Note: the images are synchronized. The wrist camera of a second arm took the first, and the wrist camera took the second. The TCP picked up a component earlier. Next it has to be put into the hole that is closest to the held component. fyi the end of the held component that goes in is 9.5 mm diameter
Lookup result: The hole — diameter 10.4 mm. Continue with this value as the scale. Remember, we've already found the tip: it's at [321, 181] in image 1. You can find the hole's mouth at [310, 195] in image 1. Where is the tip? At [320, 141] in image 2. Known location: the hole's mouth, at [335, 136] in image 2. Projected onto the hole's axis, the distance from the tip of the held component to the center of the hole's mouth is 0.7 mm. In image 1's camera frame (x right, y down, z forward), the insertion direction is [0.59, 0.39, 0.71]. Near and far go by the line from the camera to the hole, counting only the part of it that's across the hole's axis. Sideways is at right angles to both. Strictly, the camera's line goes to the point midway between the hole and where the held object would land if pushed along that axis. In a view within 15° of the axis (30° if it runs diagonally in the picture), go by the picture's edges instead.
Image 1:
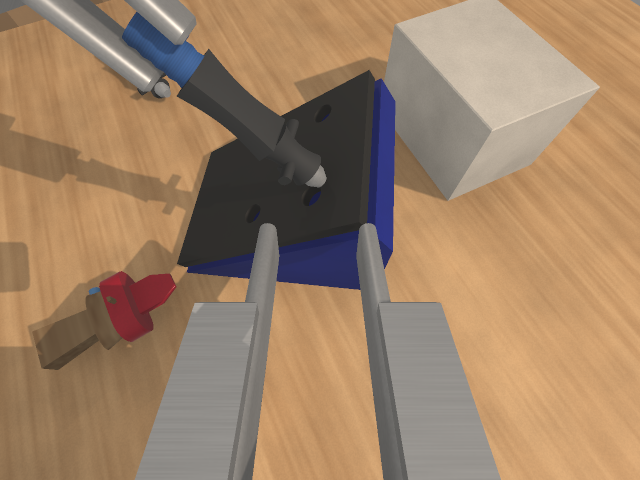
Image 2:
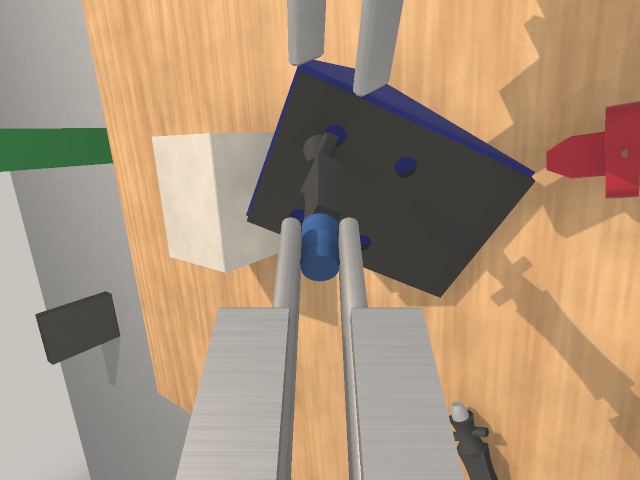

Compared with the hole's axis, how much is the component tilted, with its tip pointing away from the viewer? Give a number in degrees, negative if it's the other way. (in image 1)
-11.0

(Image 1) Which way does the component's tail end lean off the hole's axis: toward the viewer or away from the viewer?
Away
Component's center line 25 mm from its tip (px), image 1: [276, 143]
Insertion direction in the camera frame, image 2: [0.09, -0.54, 0.84]
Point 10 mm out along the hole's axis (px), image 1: [295, 182]
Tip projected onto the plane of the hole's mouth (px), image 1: [322, 182]
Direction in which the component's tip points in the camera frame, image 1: [0.68, 0.47, 0.56]
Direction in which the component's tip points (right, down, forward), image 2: [0.00, -0.68, 0.74]

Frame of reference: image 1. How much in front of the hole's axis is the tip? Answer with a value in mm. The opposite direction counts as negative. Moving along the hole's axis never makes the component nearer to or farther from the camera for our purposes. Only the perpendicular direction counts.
0.4
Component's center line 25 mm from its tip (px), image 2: [320, 171]
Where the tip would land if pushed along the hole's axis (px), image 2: [320, 140]

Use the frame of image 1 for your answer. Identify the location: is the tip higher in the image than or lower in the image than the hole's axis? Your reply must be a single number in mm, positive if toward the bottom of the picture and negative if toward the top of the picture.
-7.0
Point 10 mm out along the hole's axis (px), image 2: [333, 143]
